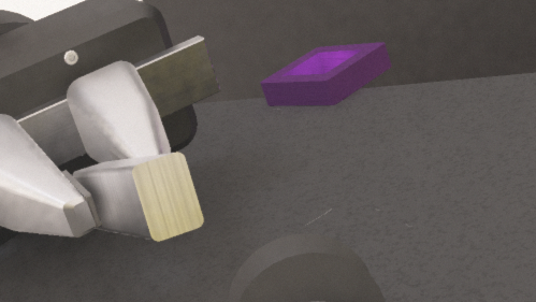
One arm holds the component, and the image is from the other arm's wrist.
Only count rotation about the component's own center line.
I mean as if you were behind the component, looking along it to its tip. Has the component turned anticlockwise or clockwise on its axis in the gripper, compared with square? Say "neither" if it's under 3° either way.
anticlockwise
